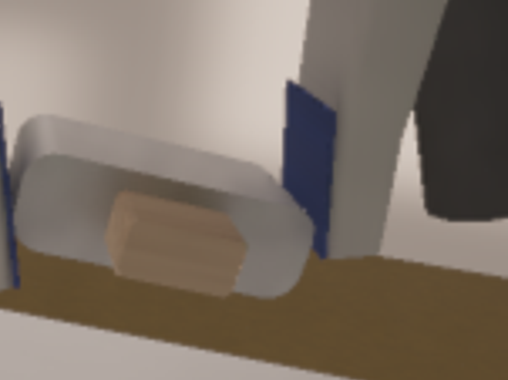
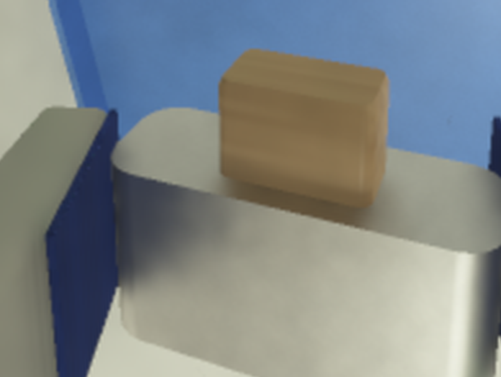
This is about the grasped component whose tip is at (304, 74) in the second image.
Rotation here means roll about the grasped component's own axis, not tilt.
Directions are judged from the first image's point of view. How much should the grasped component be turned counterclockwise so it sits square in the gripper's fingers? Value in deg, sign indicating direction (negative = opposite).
18

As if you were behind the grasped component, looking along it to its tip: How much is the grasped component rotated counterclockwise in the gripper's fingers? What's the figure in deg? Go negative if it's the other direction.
18

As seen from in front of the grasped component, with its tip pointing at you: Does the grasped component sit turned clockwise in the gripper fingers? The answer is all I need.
yes

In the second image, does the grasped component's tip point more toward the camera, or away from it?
toward
